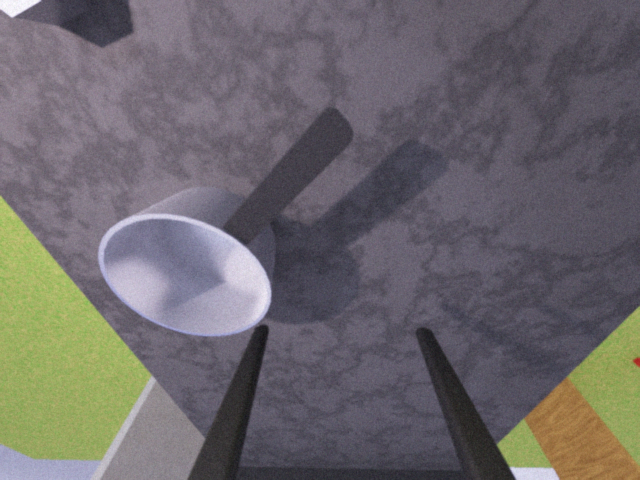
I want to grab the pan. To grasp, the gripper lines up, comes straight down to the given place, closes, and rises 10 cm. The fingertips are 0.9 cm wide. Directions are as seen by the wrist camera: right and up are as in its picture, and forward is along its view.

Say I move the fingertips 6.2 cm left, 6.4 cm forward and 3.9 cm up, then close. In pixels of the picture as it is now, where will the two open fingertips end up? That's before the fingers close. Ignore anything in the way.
[211, 254] and [311, 255]

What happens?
It swings in the fingers, since they grip too far from its center of mass.
